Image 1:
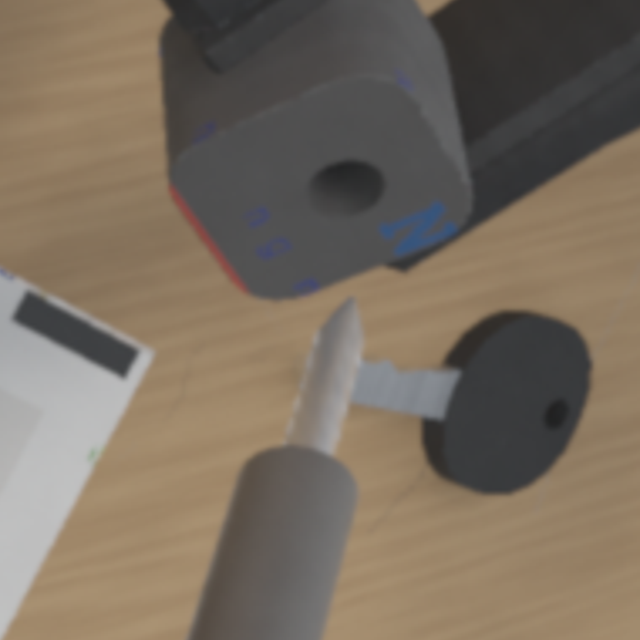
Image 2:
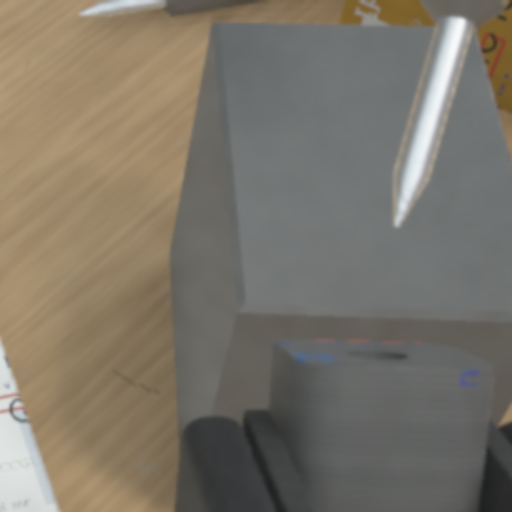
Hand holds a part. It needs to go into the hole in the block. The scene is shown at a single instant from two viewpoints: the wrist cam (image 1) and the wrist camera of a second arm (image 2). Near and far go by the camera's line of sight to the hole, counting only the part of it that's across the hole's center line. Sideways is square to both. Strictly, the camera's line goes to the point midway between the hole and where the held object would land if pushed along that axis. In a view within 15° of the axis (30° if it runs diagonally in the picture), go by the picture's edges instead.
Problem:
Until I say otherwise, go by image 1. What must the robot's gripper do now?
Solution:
Swing the part's rear end 13° to the right and 10° away from the viewer, pivoting on its tip. Then guide it straight in.
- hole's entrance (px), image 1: (345, 189)
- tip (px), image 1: (351, 298)
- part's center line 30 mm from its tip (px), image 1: (265, 600)
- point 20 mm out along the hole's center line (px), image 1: (374, 395)
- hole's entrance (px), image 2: (377, 355)
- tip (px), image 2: (396, 227)
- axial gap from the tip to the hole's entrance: 11.4 mm
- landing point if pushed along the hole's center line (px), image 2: (383, 354)
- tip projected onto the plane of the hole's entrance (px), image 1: (335, 185)
